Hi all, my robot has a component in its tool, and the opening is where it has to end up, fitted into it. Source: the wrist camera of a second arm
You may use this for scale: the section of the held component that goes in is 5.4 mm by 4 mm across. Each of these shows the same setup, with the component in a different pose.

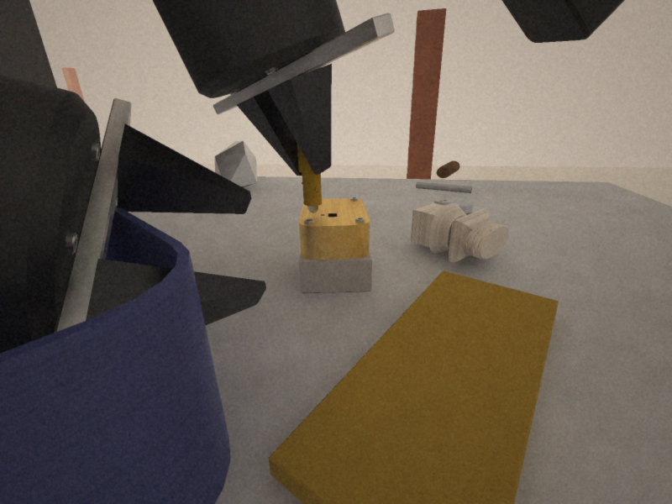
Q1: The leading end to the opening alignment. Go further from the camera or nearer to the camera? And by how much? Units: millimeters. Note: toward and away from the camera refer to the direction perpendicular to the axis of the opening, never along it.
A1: 1 mm nearer
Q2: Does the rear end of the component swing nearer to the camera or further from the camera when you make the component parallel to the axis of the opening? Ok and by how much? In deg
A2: 0.4 degrees nearer
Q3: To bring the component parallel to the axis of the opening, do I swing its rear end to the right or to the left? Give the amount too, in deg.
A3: 0.0 degrees
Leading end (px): (313, 212)
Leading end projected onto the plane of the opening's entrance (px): (313, 215)

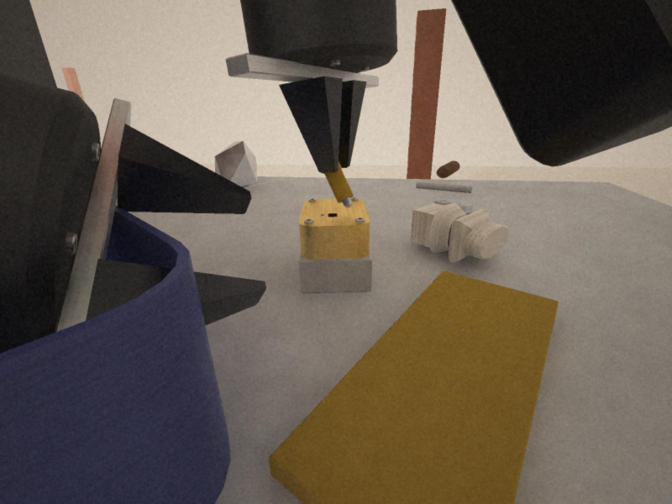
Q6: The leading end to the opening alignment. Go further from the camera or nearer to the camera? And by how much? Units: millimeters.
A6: 1 mm further
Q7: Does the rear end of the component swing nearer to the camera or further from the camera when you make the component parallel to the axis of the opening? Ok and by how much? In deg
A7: 25.3 degrees nearer
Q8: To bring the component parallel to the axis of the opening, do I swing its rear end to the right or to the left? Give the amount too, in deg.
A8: 23.9 degrees right
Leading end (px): (349, 207)
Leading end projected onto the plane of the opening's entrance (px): (349, 215)

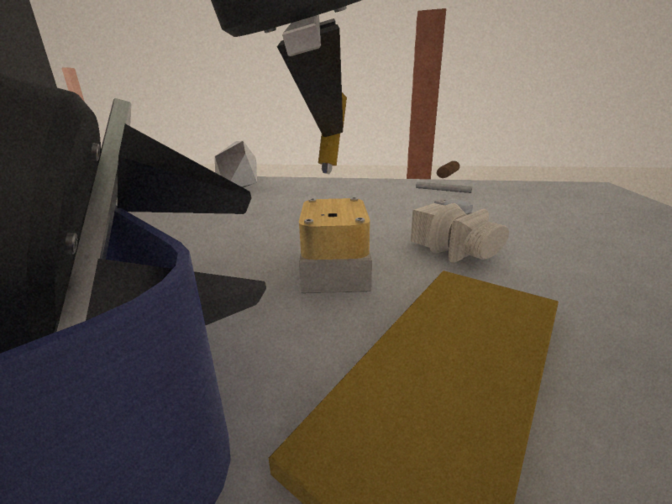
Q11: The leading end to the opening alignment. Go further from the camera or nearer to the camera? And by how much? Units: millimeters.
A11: 4 mm further
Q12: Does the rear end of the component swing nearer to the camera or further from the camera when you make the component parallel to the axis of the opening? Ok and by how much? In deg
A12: 17.7 degrees nearer
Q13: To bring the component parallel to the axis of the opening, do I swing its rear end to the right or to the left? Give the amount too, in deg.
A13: 8.5 degrees left
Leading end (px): (326, 173)
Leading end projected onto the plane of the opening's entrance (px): (327, 217)
